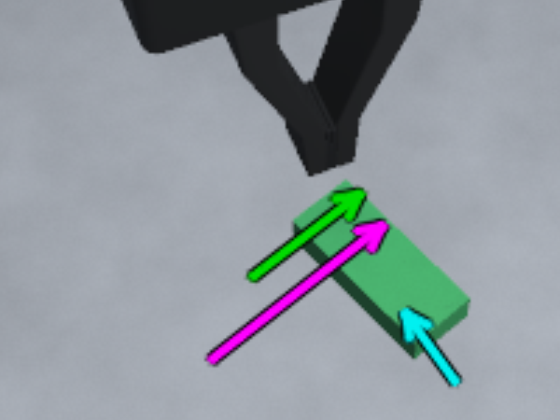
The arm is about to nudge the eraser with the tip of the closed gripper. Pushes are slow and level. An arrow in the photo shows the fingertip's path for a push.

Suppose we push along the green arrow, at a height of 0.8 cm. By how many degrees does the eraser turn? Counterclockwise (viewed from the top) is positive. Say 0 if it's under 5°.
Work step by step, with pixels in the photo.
The push goes from (252, 276) to (360, 194).
In the photo, it goes mostly right.
The center of mass is at (379, 268).
The push's line passes above the center of mass.
Pushing right, above the center of mass, turns it clockwise.
Answer: -50
